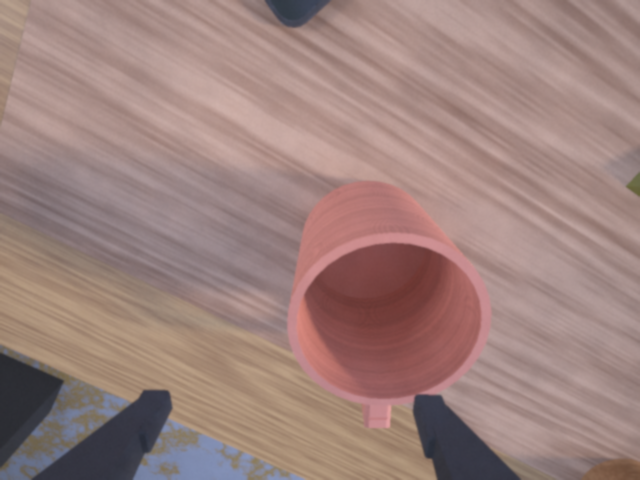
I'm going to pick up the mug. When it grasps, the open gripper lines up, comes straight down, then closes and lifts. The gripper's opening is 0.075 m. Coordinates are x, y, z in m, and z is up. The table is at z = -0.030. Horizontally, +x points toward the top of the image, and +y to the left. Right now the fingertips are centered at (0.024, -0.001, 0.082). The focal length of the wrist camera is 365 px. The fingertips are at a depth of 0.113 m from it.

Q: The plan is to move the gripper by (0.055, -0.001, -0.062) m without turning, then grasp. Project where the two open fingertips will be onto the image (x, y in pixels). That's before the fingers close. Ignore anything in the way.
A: (215, 181) and (395, 183)

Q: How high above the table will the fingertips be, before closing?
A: 0.050 m

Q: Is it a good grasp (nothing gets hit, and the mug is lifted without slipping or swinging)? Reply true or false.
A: false
